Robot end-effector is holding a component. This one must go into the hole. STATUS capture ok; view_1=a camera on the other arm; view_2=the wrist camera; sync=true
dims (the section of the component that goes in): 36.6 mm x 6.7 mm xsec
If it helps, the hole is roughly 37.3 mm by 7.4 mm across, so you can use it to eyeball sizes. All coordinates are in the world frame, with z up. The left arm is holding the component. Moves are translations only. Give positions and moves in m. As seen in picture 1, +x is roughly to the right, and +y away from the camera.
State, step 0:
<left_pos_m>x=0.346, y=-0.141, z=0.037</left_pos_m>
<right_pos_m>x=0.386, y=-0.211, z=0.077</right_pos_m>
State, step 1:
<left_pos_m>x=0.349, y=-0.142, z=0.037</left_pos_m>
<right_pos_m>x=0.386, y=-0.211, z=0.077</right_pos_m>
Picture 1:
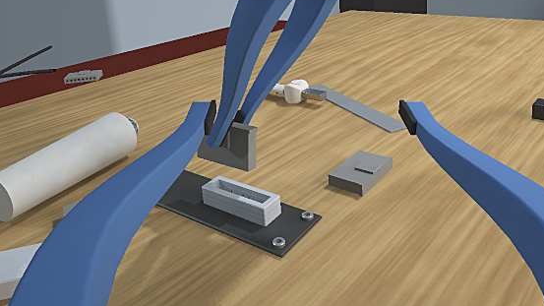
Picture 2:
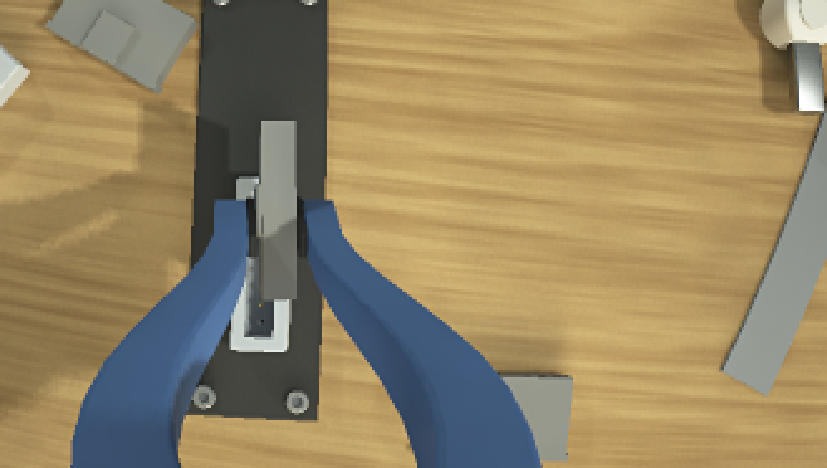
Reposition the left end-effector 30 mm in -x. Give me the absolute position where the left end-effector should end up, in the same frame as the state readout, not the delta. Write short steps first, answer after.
Now at x=0.349, y=-0.142, z=0.037
Move by x=-0.030, y=0.000, z=0.000
x: 0.349 - 0.030 = 0.319
y: -0.142 + 0.000 = -0.142
z: 0.037 + 0.000 = 0.037
Answer: x=0.319, y=-0.142, z=0.037
